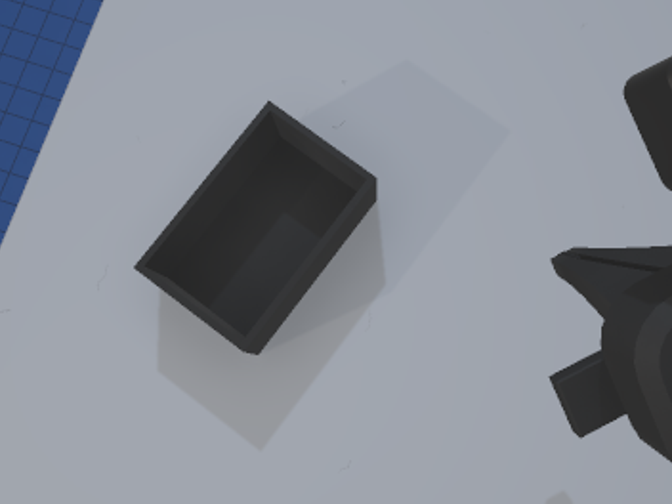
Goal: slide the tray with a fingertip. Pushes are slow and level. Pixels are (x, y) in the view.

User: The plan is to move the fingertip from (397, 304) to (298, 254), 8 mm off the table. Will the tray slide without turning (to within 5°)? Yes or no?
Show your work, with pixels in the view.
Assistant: In the view, it goes mostly left.
The center of mass is at (264, 233). Projected to the push's height, it's at (267, 236).
The push's line passes through the center of mass.
Pushing left, through the center of mass, slides it with almost no turn.
Answer: Yes
